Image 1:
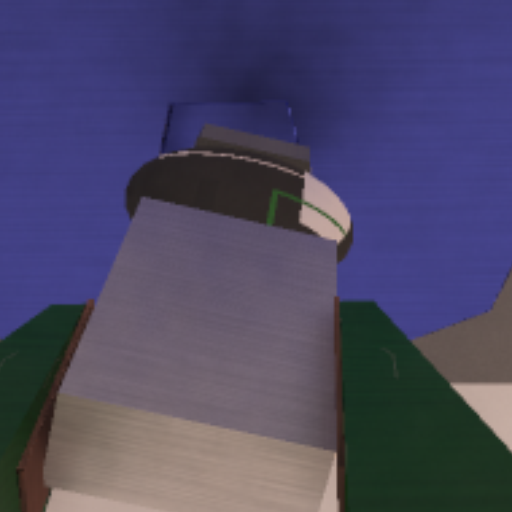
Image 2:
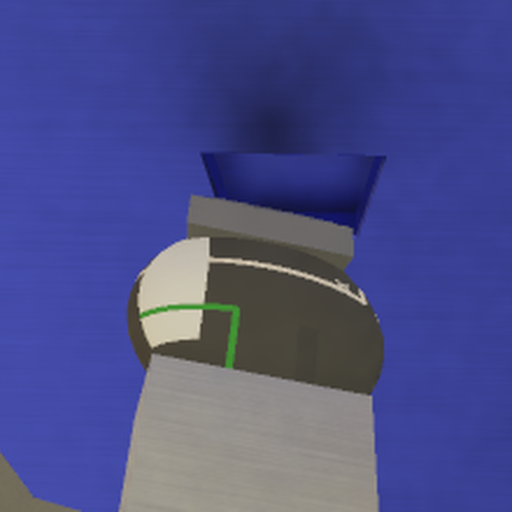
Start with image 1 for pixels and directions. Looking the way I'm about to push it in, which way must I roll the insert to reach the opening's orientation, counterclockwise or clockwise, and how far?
Counterclockwise, 14.2°.

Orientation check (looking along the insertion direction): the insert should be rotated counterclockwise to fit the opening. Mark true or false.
True

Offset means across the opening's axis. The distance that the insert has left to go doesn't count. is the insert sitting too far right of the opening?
yes

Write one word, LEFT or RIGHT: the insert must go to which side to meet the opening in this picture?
LEFT

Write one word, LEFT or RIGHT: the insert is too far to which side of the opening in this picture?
RIGHT

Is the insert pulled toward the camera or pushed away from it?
pulled

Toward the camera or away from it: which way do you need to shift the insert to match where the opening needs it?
Away

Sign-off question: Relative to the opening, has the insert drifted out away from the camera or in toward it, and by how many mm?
In toward the camera, 1 mm
